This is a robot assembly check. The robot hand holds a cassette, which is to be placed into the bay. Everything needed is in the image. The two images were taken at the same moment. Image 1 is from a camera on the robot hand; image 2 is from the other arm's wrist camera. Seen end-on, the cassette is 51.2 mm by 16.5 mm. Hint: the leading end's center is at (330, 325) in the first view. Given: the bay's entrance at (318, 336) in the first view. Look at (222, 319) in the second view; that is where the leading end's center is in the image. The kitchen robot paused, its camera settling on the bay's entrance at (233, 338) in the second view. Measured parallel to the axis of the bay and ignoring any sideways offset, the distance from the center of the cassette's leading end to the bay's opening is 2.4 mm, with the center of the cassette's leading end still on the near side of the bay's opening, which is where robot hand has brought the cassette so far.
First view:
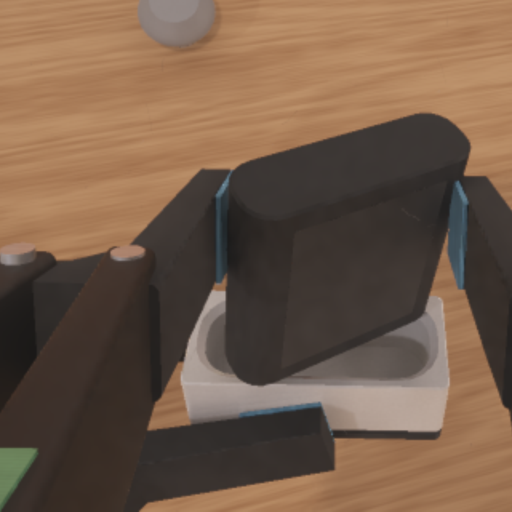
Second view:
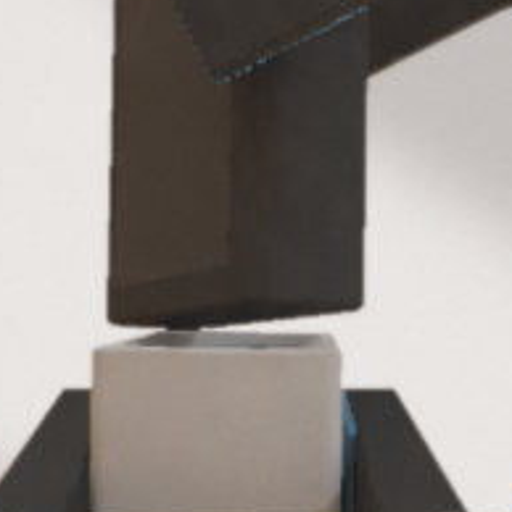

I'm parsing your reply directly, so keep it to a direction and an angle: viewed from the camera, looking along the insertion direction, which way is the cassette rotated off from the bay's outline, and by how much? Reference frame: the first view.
counterclockwise 31°
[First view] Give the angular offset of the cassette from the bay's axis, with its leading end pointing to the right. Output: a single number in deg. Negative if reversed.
-6
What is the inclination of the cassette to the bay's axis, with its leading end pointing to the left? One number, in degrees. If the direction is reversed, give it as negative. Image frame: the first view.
6
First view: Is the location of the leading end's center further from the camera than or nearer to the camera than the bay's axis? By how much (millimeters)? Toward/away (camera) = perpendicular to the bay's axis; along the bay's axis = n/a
further, 1.4 mm
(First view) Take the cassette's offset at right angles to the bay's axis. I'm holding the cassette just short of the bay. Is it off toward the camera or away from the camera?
It's off away from the camera.
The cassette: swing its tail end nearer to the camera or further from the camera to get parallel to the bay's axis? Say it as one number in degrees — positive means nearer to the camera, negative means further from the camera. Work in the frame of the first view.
0
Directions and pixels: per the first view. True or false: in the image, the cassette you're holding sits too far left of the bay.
False
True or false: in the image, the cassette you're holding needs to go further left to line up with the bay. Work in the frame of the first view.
True
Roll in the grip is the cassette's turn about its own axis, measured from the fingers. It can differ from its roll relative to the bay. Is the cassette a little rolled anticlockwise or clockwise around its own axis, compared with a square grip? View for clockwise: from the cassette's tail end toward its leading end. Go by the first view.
anticlockwise
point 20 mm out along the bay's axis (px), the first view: (317, 282)
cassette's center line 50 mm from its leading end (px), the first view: (354, 172)
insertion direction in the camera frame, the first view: [-0.04, 0.78, 0.63]
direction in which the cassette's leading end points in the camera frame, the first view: [-0.13, 0.77, 0.62]
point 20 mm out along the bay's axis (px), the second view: (234, 182)
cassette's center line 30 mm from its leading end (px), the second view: (226, 93)
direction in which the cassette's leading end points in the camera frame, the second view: [-0.02, 1.00, -0.07]
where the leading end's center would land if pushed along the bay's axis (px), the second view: (222, 337)
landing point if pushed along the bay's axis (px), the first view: (330, 331)
